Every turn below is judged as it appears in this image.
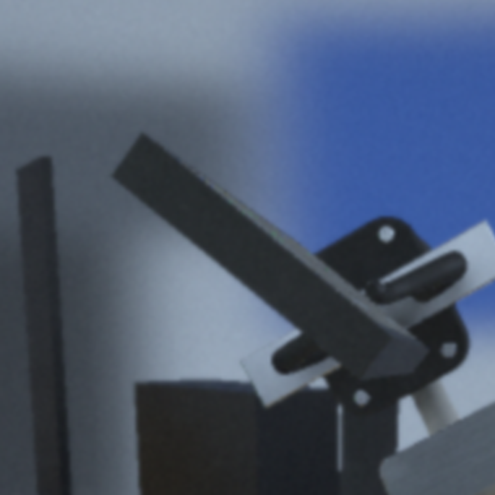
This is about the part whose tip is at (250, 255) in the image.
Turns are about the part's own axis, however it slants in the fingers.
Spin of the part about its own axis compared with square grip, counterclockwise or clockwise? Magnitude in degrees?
counterclockwise, 22°
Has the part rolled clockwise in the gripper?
no
